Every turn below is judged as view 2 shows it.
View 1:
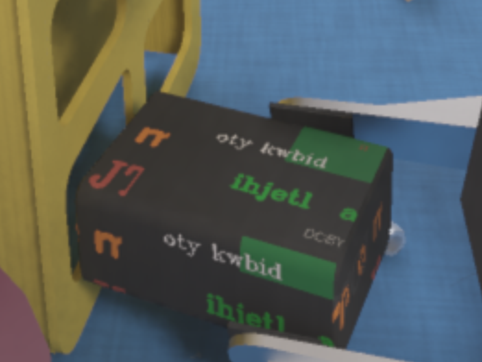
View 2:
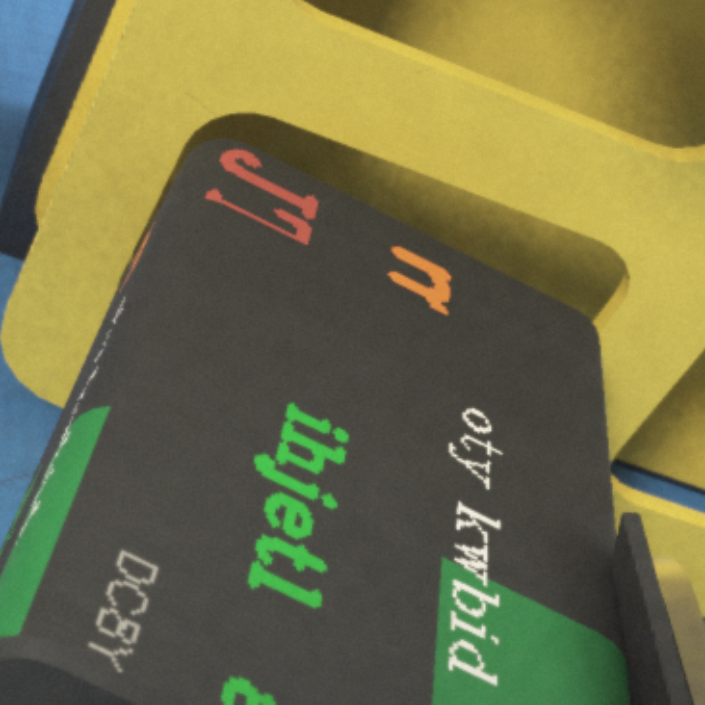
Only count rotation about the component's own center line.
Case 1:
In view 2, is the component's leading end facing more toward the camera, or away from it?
Away

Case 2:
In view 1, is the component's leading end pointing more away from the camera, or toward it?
Away

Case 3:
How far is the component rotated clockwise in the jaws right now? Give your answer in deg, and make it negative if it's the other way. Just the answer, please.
26
